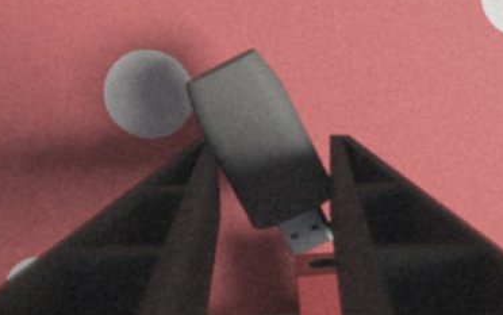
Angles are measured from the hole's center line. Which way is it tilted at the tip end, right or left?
right
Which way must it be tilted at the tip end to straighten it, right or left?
left
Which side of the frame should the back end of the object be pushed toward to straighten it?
Right
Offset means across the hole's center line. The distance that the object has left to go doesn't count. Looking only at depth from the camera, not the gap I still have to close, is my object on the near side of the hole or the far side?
It's on the near side.
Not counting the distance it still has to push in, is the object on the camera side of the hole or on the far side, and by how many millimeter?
On the camera side, 2 mm.
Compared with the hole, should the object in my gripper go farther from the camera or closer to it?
It should go farther from the camera.
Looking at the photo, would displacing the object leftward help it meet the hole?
No
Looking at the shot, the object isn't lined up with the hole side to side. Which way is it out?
Left
